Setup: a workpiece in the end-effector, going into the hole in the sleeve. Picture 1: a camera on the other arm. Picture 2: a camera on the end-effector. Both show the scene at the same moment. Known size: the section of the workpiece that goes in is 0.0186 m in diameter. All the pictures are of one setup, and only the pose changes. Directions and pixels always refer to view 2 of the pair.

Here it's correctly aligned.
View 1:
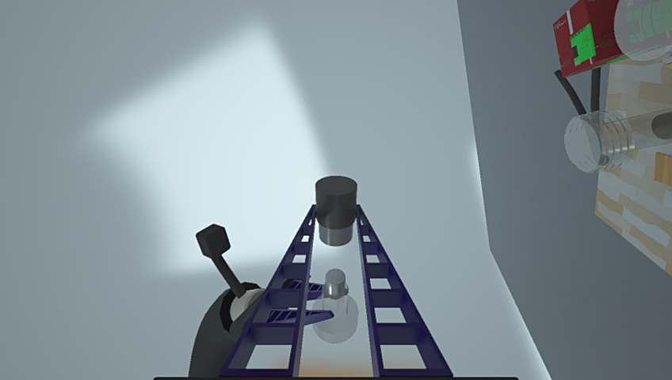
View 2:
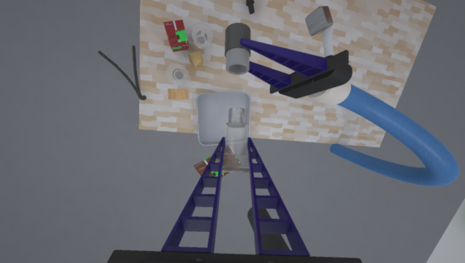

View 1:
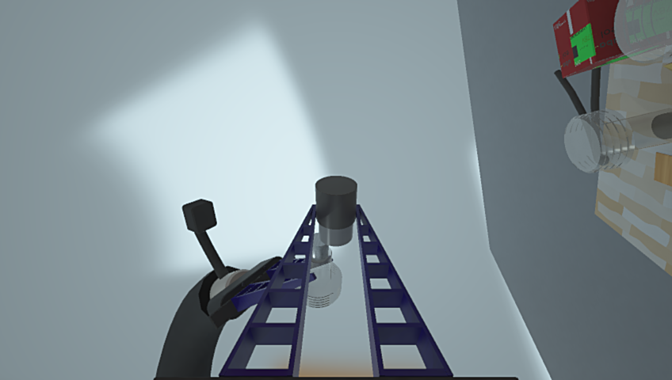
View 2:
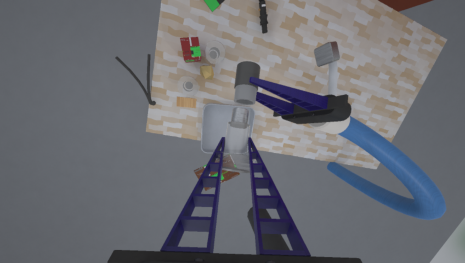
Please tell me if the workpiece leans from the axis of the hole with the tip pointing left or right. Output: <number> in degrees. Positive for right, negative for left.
+1
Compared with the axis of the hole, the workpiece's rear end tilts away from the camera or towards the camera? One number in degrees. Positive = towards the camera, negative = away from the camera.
+2
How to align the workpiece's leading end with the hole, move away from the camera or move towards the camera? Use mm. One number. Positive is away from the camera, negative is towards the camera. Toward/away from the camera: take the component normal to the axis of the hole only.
+19.7
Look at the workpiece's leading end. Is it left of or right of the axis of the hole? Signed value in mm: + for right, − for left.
-3.0
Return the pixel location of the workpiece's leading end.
[240, 109]
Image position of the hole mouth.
[244, 102]
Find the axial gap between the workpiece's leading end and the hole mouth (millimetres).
15.1 mm

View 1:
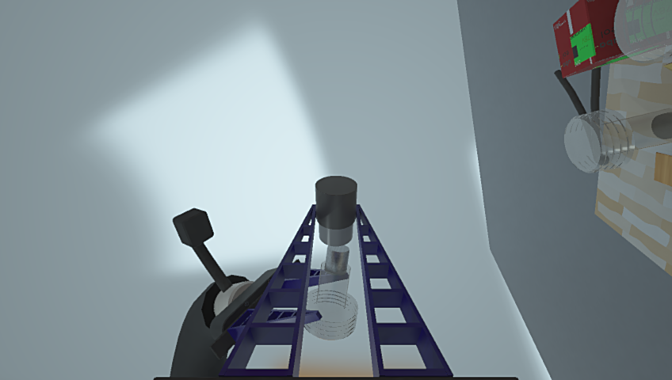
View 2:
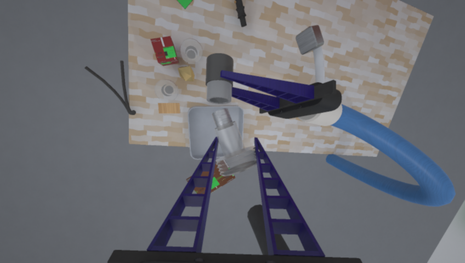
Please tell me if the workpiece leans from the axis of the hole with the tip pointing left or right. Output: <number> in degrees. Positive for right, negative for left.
-22
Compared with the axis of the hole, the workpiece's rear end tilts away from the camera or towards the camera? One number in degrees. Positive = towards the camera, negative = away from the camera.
-2
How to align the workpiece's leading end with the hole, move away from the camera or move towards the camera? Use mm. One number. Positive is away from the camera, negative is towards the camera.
-3.0
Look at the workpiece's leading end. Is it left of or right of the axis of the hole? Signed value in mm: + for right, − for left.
+1.0
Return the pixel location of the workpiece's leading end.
[219, 111]
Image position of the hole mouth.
[219, 100]
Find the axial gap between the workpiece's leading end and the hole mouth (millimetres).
11.0 mm

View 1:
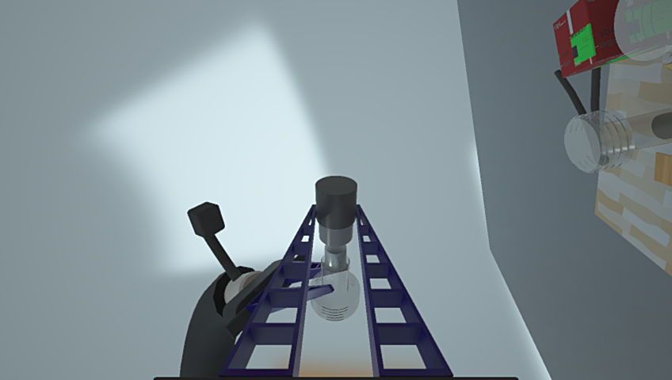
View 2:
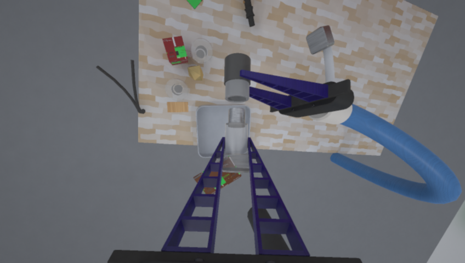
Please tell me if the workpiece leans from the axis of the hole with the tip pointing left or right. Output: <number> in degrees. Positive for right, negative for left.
0
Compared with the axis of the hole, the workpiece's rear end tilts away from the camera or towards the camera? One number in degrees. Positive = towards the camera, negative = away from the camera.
0
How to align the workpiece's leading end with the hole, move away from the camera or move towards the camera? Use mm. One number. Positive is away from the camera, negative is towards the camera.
0.0
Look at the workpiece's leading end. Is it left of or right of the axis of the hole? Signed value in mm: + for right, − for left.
0.0
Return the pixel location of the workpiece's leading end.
[236, 109]
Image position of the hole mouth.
[237, 99]
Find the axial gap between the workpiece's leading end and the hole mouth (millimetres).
11.9 mm
